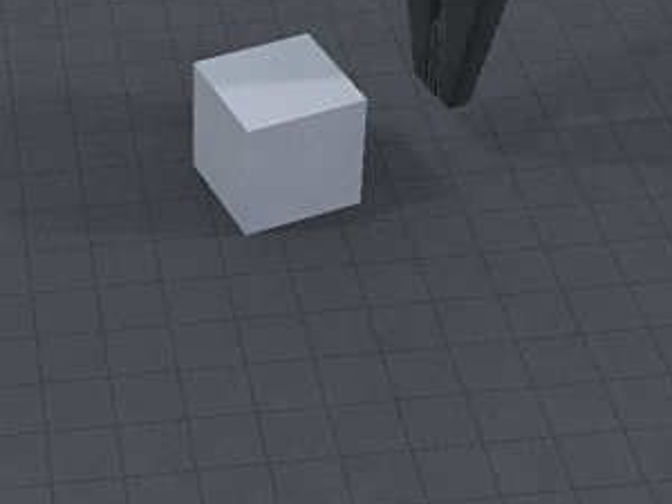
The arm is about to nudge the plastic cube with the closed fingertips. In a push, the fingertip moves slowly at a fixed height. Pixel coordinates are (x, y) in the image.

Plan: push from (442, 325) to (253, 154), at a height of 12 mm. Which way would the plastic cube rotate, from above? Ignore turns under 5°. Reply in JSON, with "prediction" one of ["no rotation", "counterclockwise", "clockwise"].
{"prediction": "clockwise"}
